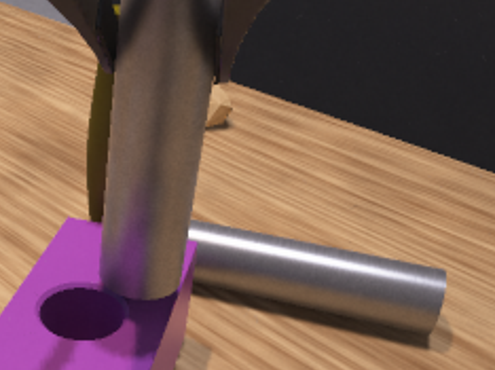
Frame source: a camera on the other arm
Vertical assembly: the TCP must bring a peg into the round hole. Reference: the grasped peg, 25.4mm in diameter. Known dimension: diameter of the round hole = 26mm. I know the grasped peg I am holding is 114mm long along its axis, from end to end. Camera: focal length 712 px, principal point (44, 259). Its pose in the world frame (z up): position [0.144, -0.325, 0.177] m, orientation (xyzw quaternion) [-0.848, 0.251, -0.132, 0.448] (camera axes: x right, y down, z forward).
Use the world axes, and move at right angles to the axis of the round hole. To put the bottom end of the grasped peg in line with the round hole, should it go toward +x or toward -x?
-x

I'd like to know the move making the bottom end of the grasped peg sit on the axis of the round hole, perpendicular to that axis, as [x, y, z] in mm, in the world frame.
[-20.8, 1.3, 0.0]

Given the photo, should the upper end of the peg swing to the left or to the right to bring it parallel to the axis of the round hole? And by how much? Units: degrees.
1 degree left

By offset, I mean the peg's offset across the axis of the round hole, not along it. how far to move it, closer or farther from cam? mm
closer, 12.2 mm

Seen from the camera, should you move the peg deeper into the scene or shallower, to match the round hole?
Shallower

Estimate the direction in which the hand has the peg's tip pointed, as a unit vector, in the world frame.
[-0.01, 0.02, -1.00]

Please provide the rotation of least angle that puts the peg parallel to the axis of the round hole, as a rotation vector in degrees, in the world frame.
[-1, -1, 0]
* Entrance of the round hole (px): (82, 309)
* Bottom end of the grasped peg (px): (139, 274)
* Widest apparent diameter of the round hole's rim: 85 px
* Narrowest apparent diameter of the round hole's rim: 53 px
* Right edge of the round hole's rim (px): (124, 312)
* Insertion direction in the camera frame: [0.00, 0.83, 0.56]
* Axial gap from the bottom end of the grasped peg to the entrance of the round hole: 5.8 mm
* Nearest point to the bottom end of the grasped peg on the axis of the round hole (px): (82, 294)
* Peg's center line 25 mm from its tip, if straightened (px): (145, 204)
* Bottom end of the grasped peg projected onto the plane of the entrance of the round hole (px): (138, 289)
